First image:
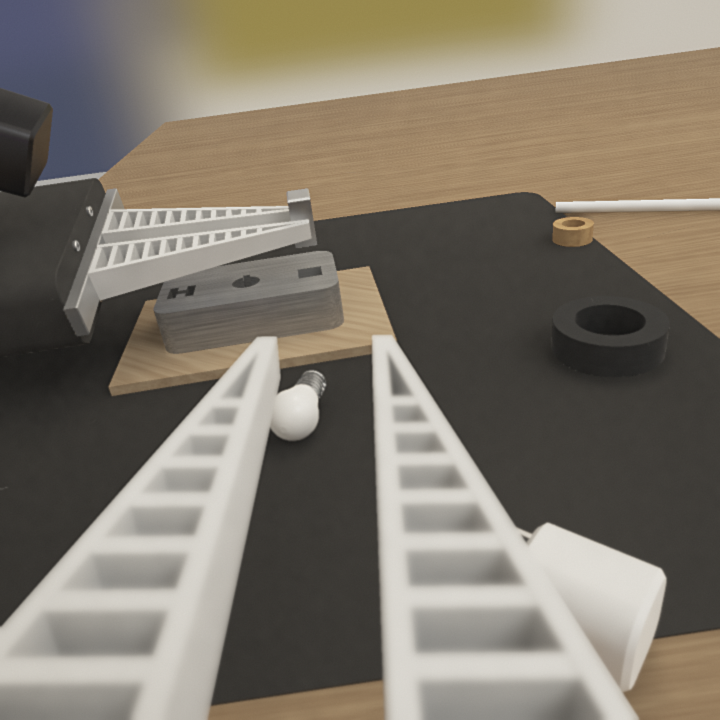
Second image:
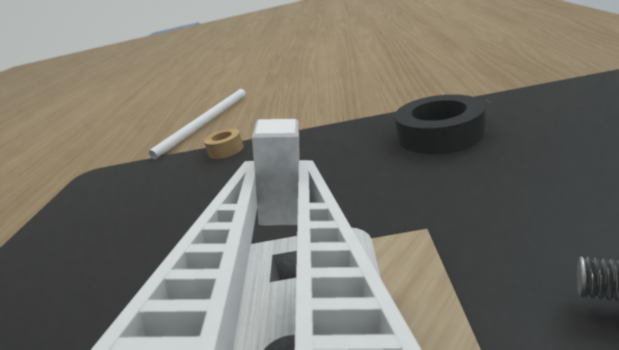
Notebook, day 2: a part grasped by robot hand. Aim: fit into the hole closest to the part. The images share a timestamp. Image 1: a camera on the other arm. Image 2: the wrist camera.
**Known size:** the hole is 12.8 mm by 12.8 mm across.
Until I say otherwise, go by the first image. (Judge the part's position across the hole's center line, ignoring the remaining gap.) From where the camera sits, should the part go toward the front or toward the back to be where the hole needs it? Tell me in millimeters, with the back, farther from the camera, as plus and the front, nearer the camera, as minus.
+0.8 mm

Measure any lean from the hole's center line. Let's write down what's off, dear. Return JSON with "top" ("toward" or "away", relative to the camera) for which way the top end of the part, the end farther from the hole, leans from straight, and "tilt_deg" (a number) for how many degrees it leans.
{"top": "toward", "tilt_deg": 11}

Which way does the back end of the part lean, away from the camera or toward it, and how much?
Toward the camera, 11 degrees.

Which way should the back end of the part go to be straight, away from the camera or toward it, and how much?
Away from the camera, 11 degrees.
